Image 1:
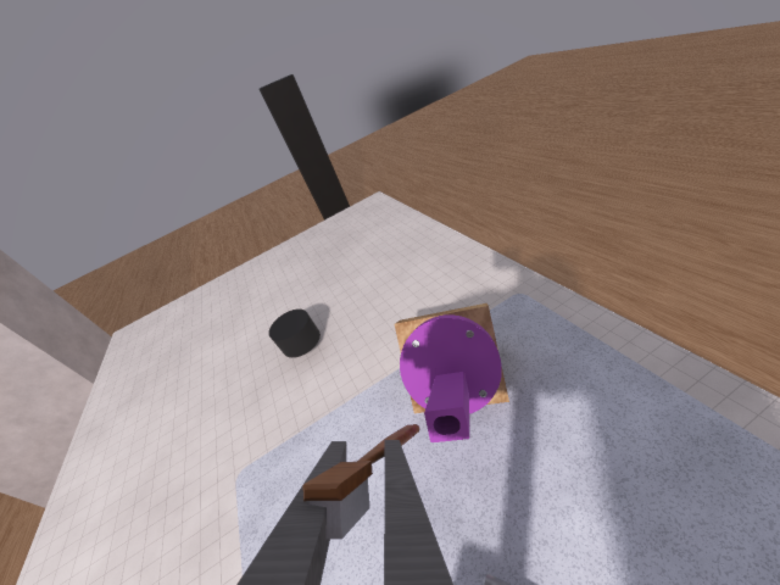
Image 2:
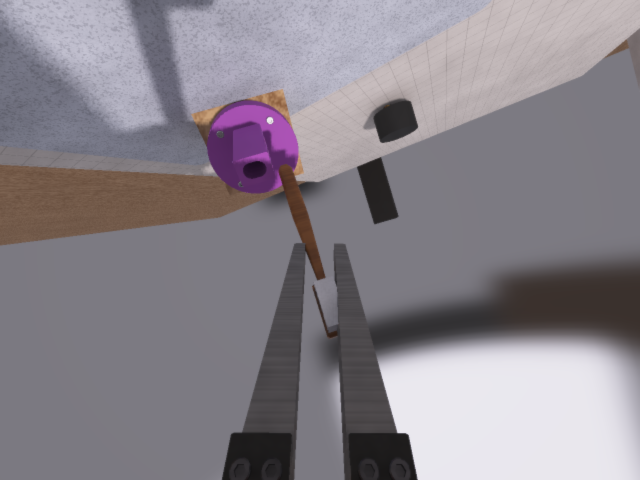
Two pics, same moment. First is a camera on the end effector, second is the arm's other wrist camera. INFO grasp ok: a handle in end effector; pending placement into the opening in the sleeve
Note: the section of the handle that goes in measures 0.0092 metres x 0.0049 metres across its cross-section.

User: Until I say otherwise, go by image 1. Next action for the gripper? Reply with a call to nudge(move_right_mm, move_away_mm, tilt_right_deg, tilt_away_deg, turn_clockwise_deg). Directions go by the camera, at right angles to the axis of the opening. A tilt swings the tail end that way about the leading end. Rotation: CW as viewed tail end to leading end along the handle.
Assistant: nudge(18.0, -6.2, 7, 16, -2)

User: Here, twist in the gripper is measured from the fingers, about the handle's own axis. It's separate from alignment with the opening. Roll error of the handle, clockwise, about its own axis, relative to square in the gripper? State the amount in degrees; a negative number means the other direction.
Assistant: -5
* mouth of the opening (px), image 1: [446, 425]
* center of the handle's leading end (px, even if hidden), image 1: [413, 428]
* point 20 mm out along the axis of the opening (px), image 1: [444, 442]
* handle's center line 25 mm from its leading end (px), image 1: [402, 435]
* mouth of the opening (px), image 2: [254, 170]
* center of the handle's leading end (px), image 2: [284, 166]
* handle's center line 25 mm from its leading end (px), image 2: [292, 193]
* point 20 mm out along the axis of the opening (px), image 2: [256, 183]
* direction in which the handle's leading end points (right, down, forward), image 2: [-0.29, -0.80, 0.53]
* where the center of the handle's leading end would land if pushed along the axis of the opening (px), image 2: [283, 164]
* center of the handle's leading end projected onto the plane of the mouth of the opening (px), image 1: [414, 425]
